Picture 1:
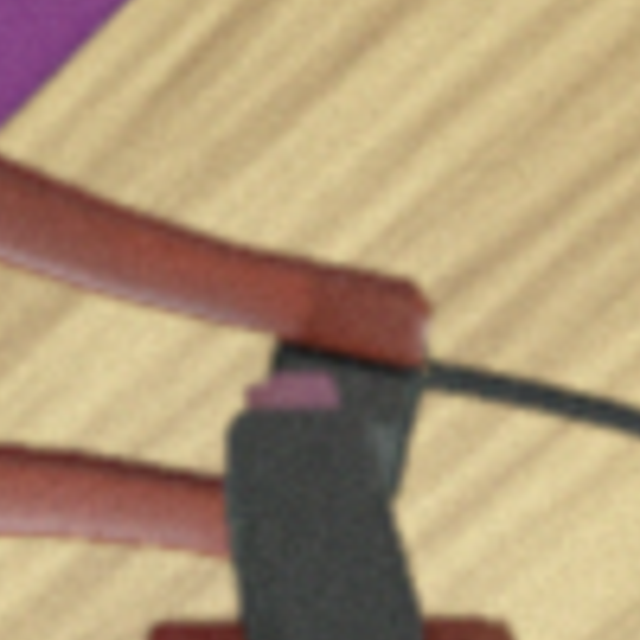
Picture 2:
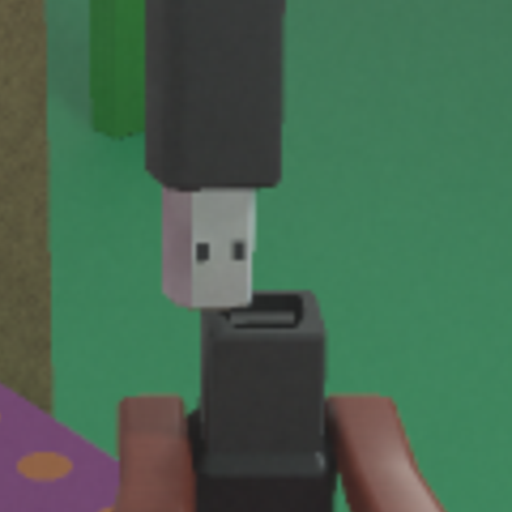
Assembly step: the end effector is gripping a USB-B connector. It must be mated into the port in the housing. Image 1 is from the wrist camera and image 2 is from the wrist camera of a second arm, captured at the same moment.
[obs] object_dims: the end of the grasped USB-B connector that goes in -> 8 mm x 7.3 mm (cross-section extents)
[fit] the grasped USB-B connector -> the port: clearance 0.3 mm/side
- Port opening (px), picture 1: (322,476)
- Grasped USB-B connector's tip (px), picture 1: (285,417)
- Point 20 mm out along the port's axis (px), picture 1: (301,561)
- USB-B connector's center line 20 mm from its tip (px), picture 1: (304,509)
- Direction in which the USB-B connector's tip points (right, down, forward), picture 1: [0.04, -0.34, 0.94]
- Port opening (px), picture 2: (262,311)
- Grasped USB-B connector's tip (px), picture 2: (210,300)
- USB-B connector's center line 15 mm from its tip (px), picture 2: (212,149)
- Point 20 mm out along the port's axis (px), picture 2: (267,122)
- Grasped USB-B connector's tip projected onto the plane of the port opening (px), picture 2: (209,328)
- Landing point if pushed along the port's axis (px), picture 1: (288,406)

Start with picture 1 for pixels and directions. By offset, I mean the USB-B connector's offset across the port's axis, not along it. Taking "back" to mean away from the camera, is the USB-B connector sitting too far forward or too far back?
too far forward

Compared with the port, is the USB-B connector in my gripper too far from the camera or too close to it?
It's too close to the camera.

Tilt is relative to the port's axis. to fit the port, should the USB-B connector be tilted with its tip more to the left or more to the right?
right

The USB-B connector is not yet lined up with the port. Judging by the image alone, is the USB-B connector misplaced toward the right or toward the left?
Toward the left

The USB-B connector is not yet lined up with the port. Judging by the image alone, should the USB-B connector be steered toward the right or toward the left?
Toward the right

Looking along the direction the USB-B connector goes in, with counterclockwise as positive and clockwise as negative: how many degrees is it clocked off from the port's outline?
11°

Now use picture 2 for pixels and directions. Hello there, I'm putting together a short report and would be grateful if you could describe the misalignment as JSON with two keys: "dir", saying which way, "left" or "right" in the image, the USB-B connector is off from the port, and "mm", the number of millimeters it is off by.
{"dir": "left", "mm": 5.2}
